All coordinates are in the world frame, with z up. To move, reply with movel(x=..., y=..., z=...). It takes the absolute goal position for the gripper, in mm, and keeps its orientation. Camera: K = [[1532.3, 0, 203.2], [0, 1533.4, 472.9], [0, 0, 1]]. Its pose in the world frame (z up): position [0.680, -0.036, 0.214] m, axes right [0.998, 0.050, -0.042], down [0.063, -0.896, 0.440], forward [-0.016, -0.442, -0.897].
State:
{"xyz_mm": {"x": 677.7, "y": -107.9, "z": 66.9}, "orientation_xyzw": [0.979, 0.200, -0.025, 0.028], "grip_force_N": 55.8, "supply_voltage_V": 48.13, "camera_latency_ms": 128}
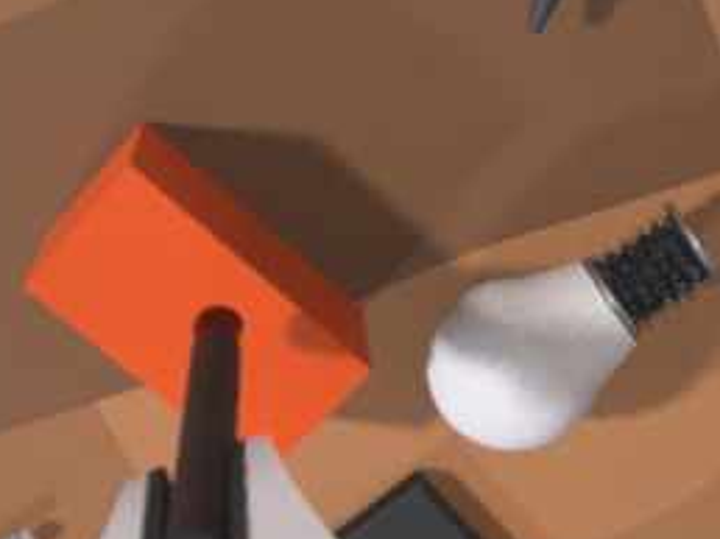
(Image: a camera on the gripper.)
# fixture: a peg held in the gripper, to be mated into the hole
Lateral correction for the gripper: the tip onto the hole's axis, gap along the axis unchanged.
movel(x=677.9, y=-109.3, z=66.9)
